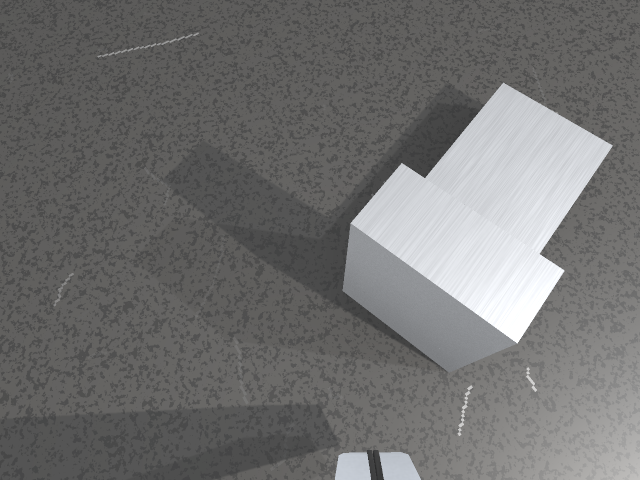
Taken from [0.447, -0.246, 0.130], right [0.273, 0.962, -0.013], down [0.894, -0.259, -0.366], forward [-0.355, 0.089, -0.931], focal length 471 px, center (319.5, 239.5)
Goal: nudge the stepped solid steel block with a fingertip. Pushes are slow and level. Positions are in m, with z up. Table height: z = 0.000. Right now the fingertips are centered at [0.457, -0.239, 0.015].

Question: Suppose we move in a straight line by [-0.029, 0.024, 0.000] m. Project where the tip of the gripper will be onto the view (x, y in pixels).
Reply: [428, 310]

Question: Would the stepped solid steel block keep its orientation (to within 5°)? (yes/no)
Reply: yes
